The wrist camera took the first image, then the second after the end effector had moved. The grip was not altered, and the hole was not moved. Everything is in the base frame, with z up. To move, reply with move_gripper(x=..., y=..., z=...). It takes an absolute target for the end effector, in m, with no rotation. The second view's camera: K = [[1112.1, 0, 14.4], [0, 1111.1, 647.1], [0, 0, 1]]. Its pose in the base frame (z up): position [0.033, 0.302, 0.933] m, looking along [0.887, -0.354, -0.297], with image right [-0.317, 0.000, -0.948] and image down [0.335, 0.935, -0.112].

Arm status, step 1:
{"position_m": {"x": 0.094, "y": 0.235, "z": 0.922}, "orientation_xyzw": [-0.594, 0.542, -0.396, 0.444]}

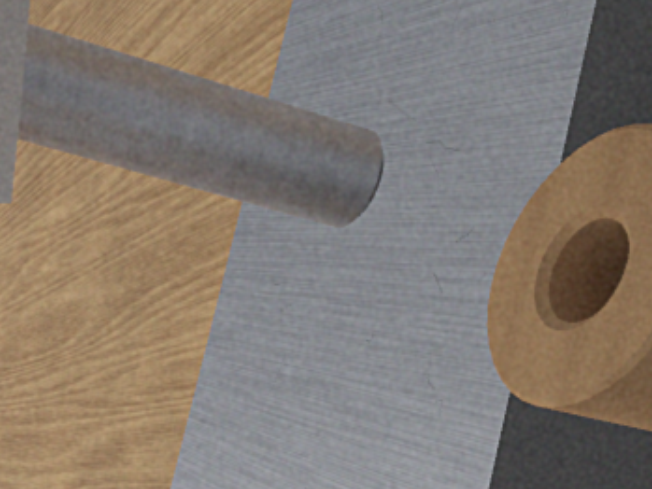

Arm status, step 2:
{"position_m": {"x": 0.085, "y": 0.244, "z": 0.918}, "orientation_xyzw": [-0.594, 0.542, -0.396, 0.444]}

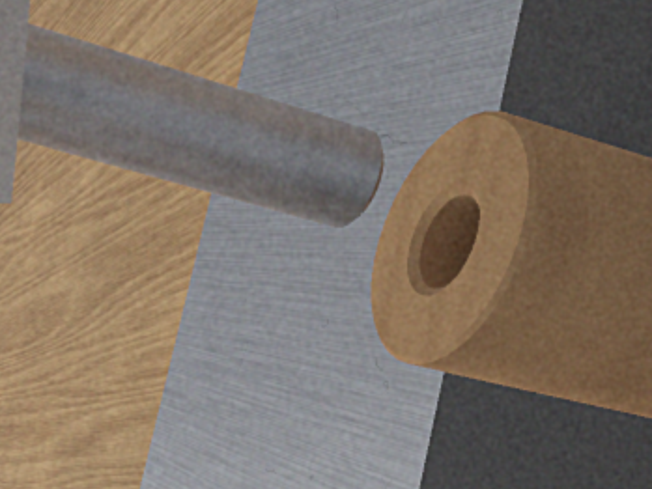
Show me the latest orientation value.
[-0.594, 0.542, -0.396, 0.444]
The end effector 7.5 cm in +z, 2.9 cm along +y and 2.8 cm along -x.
move_gripper(x=0.057, y=0.273, z=0.993)
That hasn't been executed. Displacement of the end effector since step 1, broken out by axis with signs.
{"x": -0.009, "y": 0.009, "z": -0.004}
